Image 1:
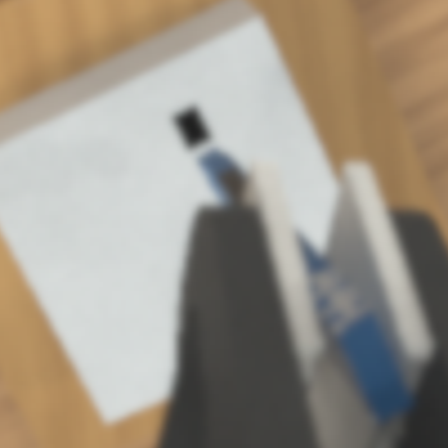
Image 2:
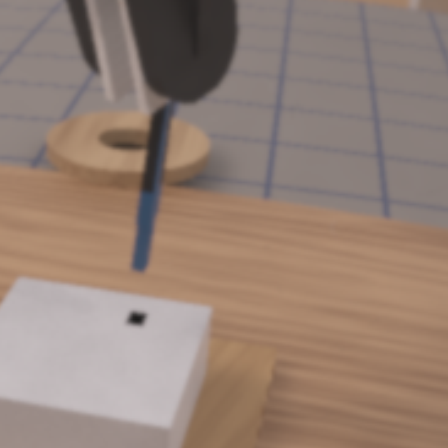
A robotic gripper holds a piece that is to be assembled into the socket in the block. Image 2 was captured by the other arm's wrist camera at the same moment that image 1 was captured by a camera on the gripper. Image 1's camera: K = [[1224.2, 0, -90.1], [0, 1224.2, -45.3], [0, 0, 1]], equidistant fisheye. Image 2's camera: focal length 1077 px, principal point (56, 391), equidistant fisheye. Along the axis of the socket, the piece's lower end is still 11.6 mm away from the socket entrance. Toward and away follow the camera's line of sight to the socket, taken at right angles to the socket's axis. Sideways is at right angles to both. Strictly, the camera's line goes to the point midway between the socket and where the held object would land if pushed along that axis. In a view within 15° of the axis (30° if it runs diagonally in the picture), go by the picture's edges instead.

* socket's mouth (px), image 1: (192, 128)
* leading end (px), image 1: (213, 167)
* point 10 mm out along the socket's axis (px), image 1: (203, 154)
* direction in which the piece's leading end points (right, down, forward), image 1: [0.07, -0.04, 1.00]
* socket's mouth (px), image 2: (136, 318)
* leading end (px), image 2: (139, 267)
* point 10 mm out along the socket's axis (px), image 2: (139, 271)
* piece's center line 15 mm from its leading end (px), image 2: (151, 189)
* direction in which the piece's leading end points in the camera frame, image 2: [-0.10, 0.84, 0.53]
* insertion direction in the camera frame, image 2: [0.00, 0.82, 0.58]
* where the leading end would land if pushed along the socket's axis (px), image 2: (136, 322)
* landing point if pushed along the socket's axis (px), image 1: (199, 136)
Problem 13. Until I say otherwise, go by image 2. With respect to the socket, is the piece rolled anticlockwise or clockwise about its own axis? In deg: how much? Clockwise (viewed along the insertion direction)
Can't tell exactly from this view: somewhere between 16.0° clockwise and 16.0° anticlockwise. A closer look or another angle would help.
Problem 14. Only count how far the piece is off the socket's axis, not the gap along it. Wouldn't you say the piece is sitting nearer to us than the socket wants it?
Yes
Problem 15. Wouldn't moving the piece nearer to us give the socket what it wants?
No
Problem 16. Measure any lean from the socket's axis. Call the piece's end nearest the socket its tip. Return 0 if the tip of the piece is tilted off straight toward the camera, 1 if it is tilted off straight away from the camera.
0
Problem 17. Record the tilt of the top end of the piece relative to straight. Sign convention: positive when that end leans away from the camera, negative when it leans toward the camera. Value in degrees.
3.8°
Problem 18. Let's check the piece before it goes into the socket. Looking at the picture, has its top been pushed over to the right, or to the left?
Right
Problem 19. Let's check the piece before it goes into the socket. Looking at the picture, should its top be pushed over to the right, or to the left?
Left
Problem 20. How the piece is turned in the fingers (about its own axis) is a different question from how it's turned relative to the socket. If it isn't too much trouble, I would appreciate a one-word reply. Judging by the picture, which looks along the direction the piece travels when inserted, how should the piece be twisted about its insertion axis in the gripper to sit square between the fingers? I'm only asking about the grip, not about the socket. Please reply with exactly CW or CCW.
CW
